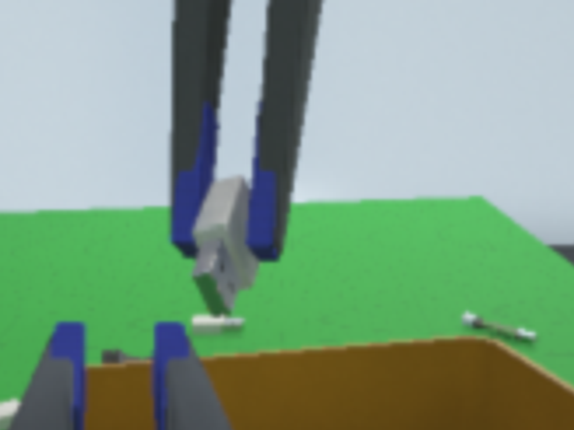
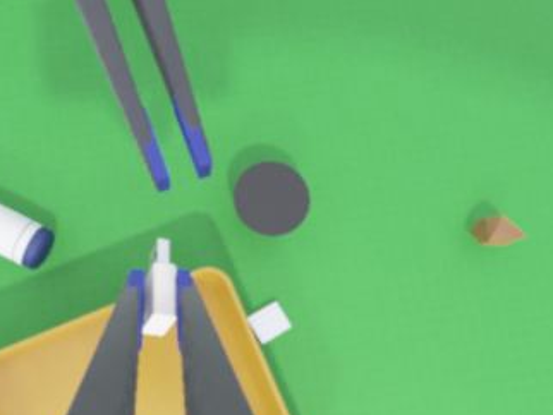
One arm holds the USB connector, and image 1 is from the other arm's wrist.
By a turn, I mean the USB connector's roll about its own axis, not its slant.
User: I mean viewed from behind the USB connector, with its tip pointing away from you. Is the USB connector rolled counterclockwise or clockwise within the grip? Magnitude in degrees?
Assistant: clockwise, 16 degrees

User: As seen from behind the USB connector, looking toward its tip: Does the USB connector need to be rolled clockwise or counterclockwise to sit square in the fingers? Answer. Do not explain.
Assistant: counterclockwise

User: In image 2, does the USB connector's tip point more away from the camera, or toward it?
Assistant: away
